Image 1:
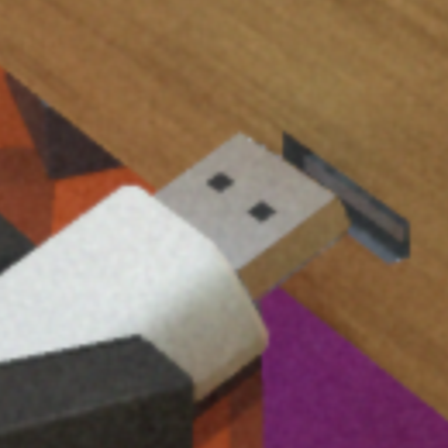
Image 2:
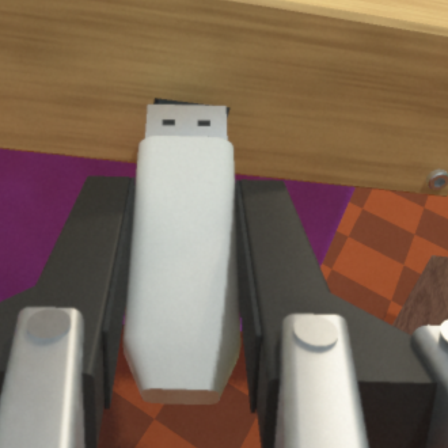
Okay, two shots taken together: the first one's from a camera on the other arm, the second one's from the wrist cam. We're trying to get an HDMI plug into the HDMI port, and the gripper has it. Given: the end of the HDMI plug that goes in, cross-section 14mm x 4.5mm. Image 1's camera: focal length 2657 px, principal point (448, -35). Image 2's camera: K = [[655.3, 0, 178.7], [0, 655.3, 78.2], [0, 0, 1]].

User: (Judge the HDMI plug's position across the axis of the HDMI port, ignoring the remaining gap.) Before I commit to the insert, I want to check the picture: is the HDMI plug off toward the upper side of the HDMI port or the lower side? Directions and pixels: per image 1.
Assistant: It's off toward the upper side in the picture.

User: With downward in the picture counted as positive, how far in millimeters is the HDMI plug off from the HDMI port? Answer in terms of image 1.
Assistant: -2.4 mm

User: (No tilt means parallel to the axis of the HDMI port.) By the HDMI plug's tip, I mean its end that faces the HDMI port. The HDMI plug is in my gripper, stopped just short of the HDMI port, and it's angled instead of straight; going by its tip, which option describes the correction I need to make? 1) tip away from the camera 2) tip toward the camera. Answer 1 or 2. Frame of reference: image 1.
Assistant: 1

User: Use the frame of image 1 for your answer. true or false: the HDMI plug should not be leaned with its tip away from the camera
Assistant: false

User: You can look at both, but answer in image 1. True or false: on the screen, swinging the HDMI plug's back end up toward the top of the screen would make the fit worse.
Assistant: False

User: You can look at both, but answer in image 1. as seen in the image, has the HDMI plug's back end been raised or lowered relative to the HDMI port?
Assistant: it's been lowered.

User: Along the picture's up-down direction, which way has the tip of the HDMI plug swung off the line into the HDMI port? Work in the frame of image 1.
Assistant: Upward
